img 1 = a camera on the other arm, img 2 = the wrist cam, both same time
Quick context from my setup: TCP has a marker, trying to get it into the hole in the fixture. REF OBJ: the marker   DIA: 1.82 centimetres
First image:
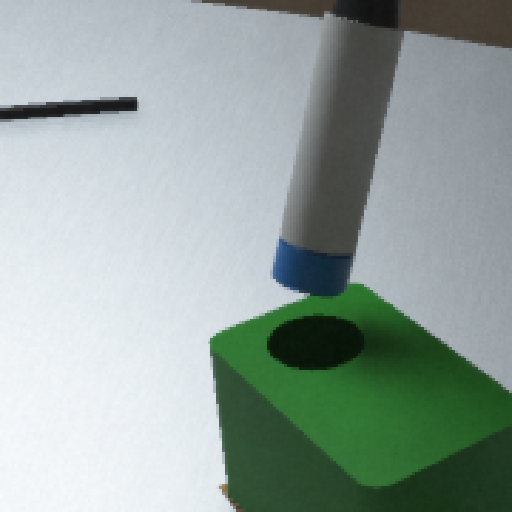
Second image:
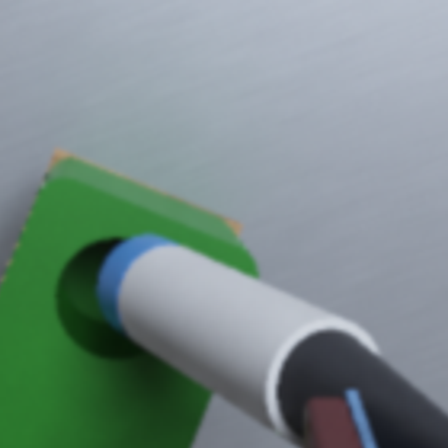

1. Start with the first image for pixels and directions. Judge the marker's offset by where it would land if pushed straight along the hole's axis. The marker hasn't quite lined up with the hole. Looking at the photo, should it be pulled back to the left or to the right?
It should be pulled back to the right.
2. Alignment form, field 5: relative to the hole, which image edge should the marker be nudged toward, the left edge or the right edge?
Right edge
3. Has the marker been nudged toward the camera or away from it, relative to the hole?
Away from it
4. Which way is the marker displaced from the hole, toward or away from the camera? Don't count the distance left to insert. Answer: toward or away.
away
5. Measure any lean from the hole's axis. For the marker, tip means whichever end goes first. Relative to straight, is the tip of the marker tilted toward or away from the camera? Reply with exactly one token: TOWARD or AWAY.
TOWARD
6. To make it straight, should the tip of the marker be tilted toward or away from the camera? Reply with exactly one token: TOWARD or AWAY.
AWAY
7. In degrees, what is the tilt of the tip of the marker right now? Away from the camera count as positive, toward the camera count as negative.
-16°
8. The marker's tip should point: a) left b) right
b
